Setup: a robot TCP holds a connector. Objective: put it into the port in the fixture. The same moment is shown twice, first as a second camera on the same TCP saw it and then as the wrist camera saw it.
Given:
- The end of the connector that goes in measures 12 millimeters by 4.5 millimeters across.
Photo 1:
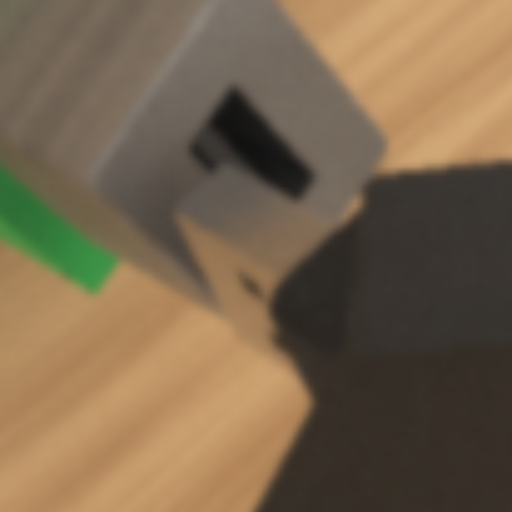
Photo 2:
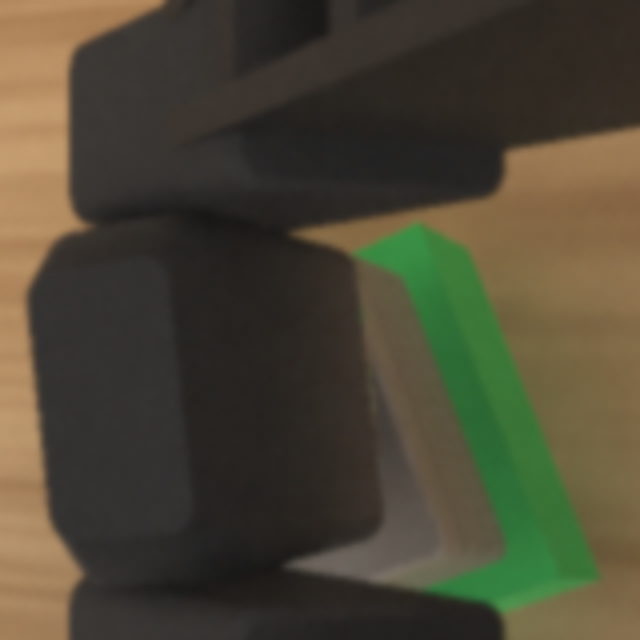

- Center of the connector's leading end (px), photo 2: [341, 400]
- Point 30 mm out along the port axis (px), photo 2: [77, 396]

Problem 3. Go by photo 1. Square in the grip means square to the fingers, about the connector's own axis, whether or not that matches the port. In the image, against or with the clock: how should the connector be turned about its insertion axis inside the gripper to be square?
with the clock

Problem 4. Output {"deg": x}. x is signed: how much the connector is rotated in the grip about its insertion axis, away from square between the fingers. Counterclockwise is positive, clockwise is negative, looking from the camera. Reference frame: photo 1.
{"deg": 6.5}
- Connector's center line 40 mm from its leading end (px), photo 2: [121, 400]
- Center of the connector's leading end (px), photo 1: [231, 251]
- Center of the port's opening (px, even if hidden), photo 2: [283, 434]
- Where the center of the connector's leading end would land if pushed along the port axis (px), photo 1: [205, 236]

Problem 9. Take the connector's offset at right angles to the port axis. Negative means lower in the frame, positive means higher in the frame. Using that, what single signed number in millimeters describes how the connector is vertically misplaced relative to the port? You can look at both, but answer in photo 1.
-5 mm

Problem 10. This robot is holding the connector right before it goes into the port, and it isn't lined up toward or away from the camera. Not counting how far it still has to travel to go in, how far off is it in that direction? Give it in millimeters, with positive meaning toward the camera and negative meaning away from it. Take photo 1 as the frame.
+1 mm

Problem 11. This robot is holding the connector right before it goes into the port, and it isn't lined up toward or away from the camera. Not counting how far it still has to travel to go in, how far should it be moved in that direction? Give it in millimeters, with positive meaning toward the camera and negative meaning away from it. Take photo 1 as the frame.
-1 mm
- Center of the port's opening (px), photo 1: [254, 163]
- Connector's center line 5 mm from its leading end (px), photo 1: [286, 286]
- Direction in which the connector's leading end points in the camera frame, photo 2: [0.47, 0.00, 0.88]
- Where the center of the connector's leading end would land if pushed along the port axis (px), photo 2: [352, 403]

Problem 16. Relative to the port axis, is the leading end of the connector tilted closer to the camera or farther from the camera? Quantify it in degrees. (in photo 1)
Farther, 7.1°

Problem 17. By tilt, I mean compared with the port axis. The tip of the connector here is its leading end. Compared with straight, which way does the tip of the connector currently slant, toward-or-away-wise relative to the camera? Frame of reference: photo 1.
Away from the camera

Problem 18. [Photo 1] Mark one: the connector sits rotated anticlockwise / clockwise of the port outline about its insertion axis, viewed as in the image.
clockwise

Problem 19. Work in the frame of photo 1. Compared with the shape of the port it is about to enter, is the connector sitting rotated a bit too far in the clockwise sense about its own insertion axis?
Yes

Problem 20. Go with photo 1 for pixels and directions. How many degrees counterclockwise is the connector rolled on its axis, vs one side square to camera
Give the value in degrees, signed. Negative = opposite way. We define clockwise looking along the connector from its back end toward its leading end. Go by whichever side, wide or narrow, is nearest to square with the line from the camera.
-22.3
